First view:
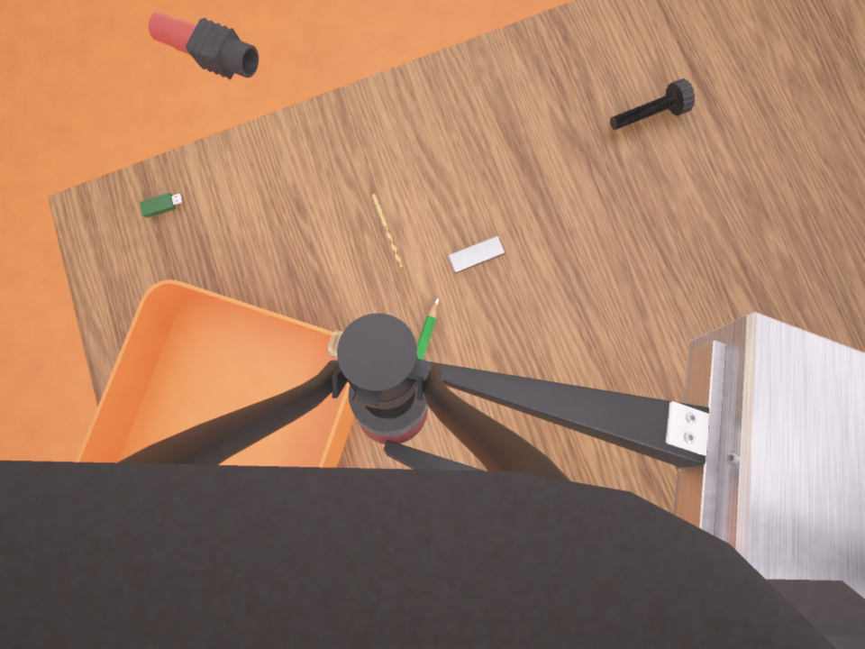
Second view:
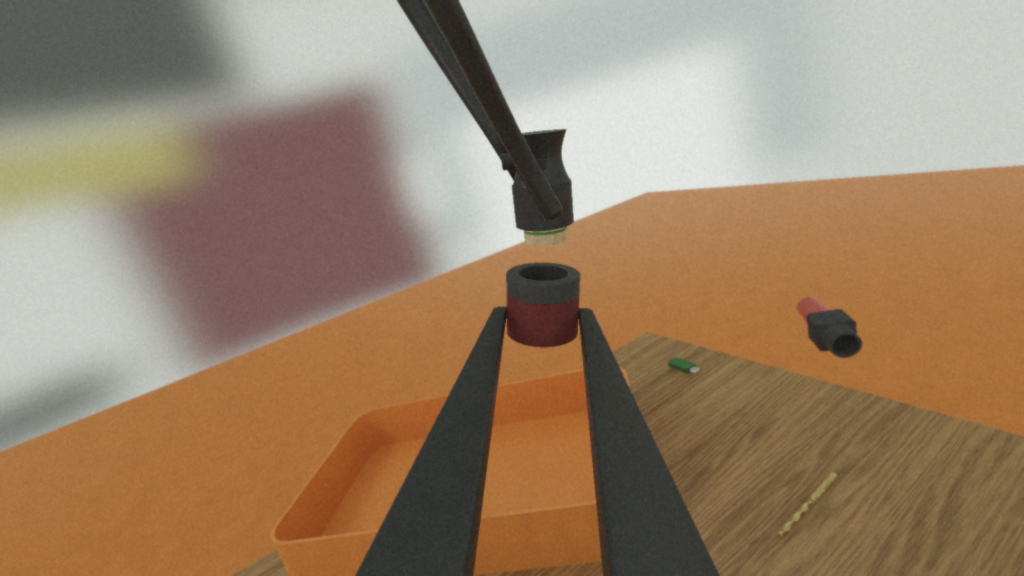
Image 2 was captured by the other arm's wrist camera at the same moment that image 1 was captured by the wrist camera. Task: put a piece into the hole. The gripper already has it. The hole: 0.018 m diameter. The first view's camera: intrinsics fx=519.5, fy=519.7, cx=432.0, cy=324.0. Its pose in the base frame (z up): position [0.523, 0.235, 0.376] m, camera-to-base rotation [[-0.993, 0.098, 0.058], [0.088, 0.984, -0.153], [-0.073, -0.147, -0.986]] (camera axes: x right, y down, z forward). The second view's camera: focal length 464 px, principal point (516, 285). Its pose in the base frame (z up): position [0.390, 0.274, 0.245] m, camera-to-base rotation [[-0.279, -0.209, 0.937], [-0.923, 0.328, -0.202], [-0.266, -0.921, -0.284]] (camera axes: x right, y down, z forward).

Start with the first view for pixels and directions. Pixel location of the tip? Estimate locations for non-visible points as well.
(386, 379)
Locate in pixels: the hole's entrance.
(388, 392)
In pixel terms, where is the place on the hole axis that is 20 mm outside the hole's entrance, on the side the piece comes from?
(384, 374)
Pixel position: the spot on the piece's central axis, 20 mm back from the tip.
(381, 365)
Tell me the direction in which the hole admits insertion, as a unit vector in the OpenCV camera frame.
[-0.02, 0.39, 0.92]
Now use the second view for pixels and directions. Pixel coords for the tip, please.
(546, 240)
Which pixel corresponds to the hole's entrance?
(543, 272)
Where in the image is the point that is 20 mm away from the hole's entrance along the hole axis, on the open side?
(544, 219)
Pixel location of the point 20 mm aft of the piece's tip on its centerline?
(541, 184)
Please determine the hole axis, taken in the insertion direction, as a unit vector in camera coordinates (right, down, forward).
[0.00, 0.94, 0.33]
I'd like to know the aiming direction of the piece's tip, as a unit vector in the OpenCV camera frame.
[0.11, 0.93, 0.35]
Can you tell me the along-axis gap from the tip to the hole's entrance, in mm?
12.4
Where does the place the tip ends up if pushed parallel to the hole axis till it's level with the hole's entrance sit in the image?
(545, 272)
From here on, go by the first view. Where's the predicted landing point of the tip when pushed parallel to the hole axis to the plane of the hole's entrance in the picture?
(388, 389)
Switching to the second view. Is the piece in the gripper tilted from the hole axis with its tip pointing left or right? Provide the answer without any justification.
Right
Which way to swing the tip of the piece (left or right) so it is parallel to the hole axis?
Left
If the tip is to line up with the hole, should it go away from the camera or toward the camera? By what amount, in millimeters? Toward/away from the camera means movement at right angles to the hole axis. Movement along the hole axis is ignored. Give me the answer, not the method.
0.2 mm toward
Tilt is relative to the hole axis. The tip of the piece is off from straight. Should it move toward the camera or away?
toward
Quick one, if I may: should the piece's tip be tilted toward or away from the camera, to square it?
Toward
